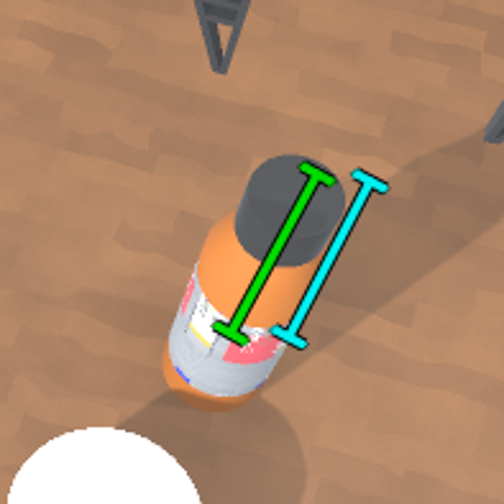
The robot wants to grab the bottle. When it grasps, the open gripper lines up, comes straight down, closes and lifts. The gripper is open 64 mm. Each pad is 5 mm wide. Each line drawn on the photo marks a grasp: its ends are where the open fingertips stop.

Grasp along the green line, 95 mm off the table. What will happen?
It's held firmly, and lifts cleanly.
